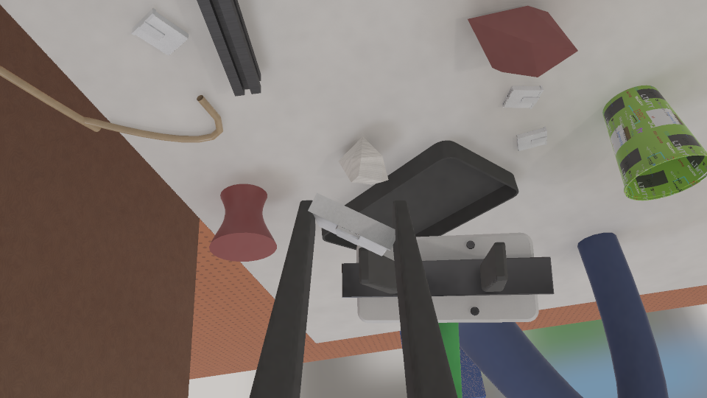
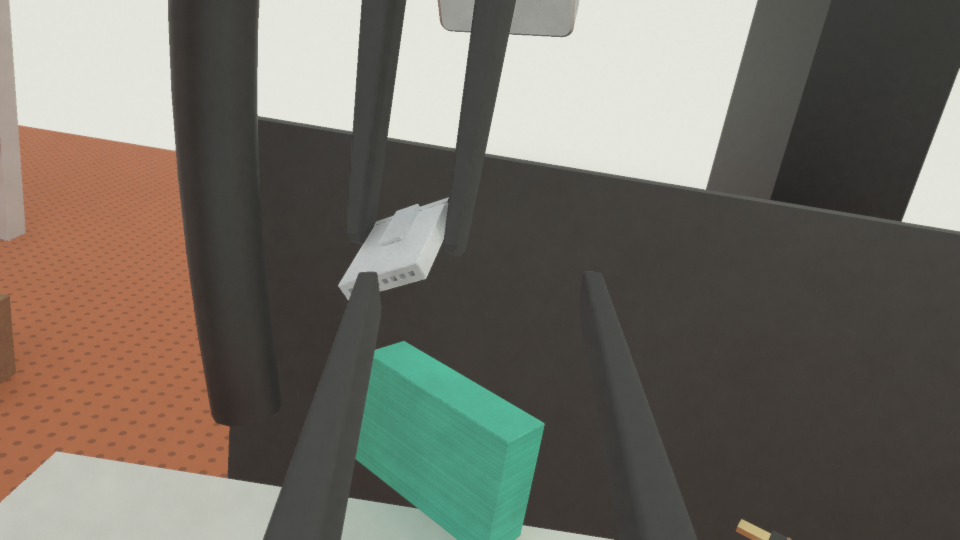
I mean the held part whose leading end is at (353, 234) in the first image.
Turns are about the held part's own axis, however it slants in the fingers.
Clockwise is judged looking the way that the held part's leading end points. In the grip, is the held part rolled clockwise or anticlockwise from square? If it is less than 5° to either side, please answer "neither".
clockwise
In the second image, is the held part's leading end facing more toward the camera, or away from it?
toward
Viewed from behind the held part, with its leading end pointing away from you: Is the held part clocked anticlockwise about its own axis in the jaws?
no
